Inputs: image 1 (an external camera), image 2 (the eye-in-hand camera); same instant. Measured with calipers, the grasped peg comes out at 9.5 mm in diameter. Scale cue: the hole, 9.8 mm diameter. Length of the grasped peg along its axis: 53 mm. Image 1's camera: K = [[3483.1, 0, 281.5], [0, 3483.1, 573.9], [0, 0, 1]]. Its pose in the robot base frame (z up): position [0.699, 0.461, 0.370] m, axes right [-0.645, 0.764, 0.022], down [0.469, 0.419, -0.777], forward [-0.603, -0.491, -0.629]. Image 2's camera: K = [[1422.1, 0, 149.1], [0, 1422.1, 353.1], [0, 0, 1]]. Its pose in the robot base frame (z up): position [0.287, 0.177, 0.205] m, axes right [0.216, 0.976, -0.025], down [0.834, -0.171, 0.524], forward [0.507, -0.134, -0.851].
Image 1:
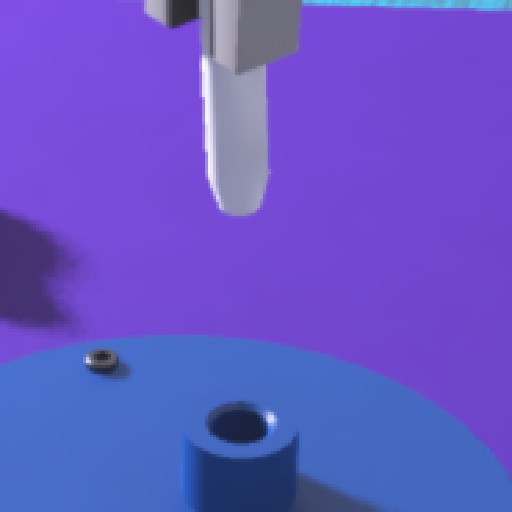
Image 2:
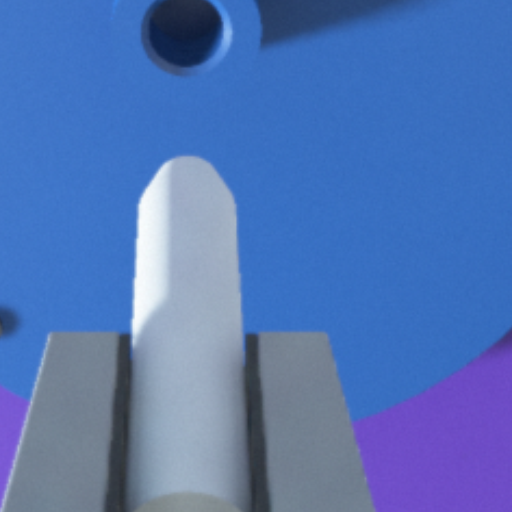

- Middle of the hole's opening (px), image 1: (240, 422)
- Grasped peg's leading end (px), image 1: (240, 203)
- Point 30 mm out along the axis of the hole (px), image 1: (243, 271)
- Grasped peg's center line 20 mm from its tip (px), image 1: (235, 96)
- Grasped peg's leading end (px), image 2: (187, 184)
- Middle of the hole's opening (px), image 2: (186, 33)
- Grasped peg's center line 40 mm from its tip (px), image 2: (187, 426)
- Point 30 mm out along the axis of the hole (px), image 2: (185, 123)
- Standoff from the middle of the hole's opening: 43.3 mm
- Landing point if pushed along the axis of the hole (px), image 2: (188, 41)
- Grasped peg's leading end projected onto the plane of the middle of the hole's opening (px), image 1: (236, 426)

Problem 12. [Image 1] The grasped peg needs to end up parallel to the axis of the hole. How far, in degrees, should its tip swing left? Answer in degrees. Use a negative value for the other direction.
3

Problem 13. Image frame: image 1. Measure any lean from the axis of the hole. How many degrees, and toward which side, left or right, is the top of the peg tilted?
3 degrees, left

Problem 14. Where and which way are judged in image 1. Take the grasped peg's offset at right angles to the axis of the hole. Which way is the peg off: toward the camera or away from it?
Toward the camera, 0.9 mm.

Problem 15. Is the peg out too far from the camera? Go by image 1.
No

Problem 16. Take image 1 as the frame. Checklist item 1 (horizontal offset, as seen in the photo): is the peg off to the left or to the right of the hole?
Left

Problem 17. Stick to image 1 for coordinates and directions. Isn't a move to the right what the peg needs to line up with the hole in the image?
Yes

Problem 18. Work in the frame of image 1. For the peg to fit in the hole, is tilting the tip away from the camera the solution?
No
